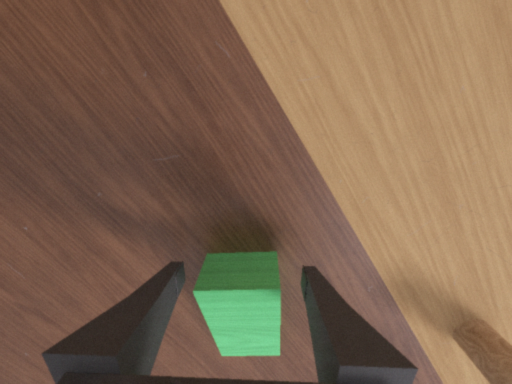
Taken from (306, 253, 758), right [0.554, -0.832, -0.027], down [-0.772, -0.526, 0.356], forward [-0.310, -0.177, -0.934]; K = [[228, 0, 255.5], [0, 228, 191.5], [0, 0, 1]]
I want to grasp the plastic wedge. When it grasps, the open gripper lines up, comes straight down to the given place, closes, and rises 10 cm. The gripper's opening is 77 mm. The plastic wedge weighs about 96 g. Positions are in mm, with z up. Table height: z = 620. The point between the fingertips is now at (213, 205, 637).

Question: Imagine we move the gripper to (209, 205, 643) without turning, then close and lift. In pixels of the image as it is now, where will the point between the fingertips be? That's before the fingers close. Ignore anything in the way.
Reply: (239, 284)

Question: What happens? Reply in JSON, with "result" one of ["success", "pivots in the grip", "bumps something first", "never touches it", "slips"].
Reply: {"result": "success"}
